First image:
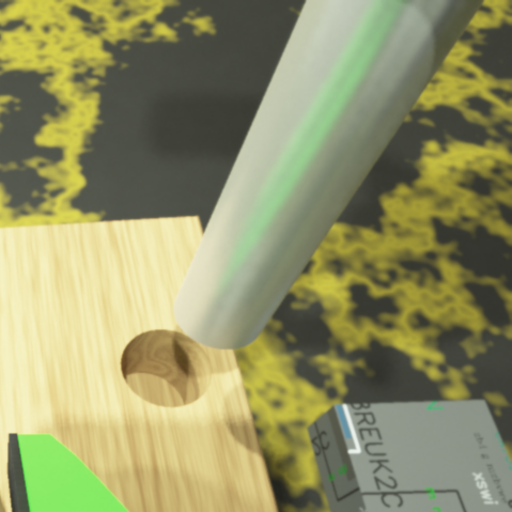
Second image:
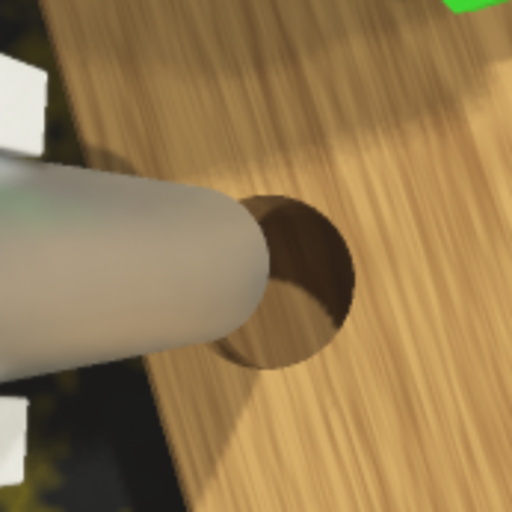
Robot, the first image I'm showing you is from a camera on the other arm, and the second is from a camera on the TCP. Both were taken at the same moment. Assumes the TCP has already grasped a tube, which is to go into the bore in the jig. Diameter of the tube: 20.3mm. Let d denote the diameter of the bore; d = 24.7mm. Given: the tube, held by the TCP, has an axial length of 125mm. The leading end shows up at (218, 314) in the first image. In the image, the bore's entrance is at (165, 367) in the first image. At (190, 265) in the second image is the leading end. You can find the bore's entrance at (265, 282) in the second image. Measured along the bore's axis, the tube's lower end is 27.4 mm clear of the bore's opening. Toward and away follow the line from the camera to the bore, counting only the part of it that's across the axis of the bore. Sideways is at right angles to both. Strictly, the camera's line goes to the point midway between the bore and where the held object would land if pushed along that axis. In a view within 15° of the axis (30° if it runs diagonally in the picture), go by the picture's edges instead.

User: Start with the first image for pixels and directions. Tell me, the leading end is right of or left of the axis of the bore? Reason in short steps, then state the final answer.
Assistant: Leading end at (218, 314), bore at (165, 367)
Gap along the axis ≈ 27.4 mm
Pushed straight in, it lands at (184, 371)
Its miss has a component of 18.1 px right
Scale that way ≈ 3.78 px/mm
Offset = 18.1 / 3.78 = 4.8 mm
Answer: Right
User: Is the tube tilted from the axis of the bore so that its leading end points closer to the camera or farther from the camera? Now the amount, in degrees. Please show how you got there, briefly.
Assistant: Leading end at (218, 314)
50 mm back along its center line: (327, 115)
If it were straight, that would be at (325, 131)
The difference has a component of 17.7 px farther from the camera
At about 4.35 px/mm, that's 17.7 / 4.35 = 4.1 mm
Its tail end leans asin(4.1 / 50) = 5° that way, so its leading end points closer to the camera
Answer: Closer, 5°
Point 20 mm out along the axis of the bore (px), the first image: (187, 326)
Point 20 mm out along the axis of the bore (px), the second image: (239, 271)
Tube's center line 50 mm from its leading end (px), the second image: (87, 267)
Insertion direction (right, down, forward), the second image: [0.34, 0.06, 0.94]
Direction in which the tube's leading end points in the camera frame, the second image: [0.35, -0.03, 0.94]
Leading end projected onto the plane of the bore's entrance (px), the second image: (230, 280)
